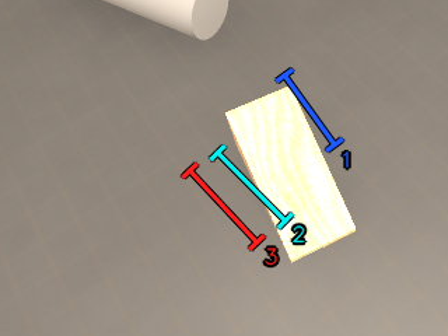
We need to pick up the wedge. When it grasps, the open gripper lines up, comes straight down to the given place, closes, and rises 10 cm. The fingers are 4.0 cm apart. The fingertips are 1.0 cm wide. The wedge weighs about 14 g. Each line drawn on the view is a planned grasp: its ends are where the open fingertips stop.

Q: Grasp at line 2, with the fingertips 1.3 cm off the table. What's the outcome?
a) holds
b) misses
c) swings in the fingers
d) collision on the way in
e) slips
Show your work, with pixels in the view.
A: Open fingertips: [217, 152] and [285, 220]
Way in: clear.
The fingers overlap it by 0.7 cm from their tips.
They meet a corner or a slope.
That's too steep for friction to hold.
Answer: e
